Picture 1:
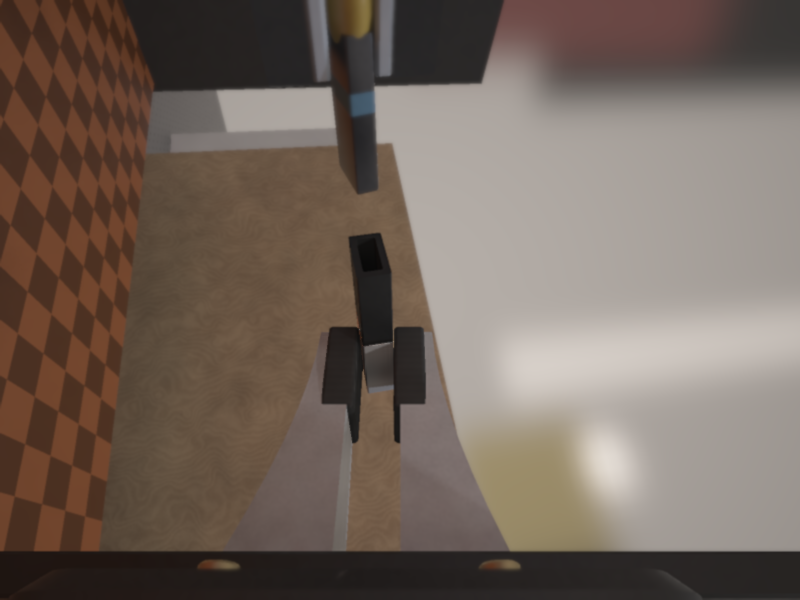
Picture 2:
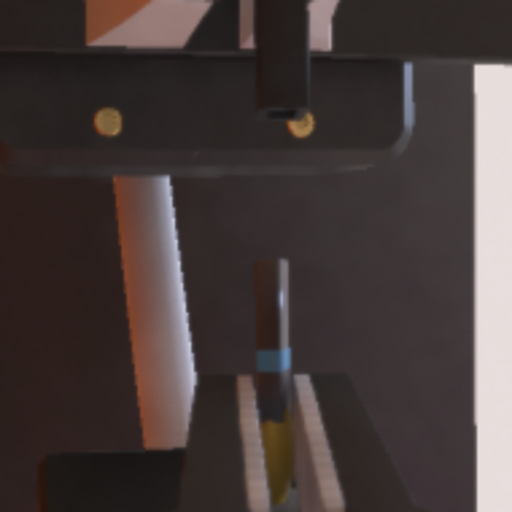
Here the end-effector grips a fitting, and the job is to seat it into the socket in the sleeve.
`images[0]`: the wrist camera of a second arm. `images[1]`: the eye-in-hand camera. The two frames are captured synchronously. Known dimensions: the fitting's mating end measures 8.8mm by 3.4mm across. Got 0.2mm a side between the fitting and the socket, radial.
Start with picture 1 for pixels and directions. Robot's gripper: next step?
Roll the fitting 11° clockwise, as seen from its back end. Shift the fitting 0.8 mm right and 3.9 mm away from the camera. Then guide it straight in.
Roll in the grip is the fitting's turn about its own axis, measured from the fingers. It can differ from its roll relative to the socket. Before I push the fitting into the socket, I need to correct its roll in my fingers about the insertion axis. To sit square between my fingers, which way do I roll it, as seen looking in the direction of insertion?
Clockwise
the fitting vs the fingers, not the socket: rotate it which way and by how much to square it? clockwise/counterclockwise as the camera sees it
clockwise, 11°
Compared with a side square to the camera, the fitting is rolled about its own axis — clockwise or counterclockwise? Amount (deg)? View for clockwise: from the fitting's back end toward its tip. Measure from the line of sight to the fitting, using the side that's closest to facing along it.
counterclockwise, 17°
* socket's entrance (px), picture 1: (369, 254)
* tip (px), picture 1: (358, 178)
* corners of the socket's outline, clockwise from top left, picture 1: (355, 239), (375, 237), (383, 269), (362, 272)
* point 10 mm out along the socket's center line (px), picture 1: (366, 209)
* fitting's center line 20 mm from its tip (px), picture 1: (347, 33)
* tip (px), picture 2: (271, 260)
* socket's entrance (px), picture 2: (281, 115)
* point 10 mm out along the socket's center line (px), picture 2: (282, 192)
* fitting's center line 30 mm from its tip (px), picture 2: (275, 486)
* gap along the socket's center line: 18.6 mm
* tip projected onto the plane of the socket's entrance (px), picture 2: (270, 119)
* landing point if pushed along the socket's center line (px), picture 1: (365, 269)
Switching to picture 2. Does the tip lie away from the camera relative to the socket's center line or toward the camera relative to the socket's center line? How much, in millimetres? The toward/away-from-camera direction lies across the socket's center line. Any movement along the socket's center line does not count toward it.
away, 3.7 mm
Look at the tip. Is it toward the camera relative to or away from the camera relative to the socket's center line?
away
